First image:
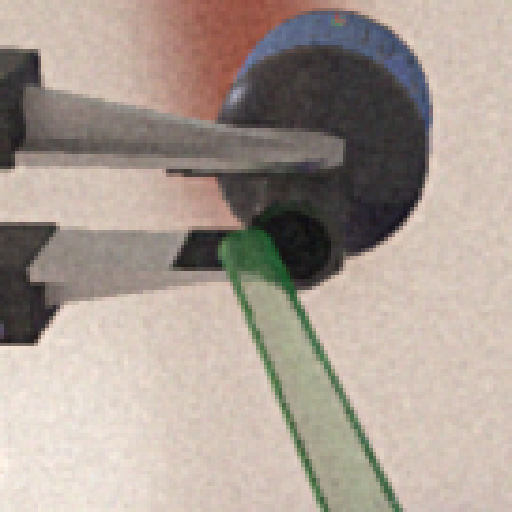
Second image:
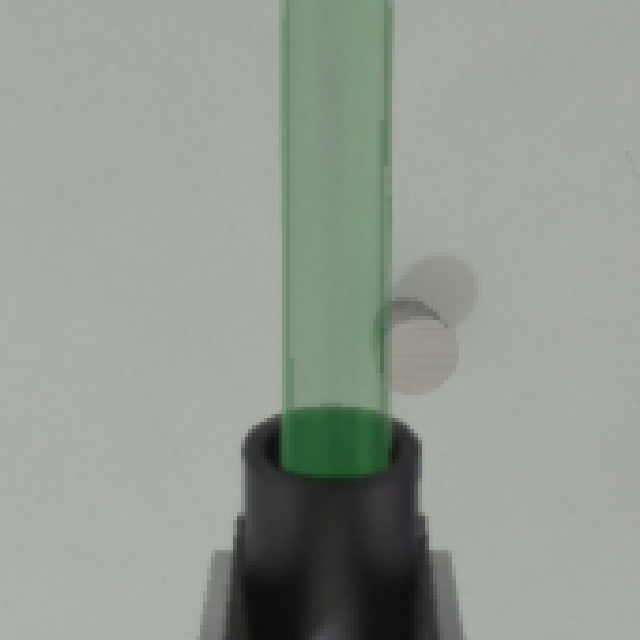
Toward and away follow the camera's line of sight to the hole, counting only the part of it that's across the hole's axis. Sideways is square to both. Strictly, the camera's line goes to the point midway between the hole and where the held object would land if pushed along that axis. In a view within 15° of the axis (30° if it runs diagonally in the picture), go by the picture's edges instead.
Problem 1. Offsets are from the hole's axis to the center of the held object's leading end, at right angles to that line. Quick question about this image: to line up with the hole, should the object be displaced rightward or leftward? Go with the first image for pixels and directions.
It should be displaced rightward.
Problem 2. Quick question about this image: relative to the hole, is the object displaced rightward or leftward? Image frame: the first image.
It's displaced leftward.
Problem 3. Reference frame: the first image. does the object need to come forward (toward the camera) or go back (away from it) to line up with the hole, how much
forward, 3.0 mm
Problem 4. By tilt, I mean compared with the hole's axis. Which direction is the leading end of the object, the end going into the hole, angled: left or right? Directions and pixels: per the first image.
left
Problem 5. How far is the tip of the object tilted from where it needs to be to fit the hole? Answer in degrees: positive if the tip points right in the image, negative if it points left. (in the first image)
-15°
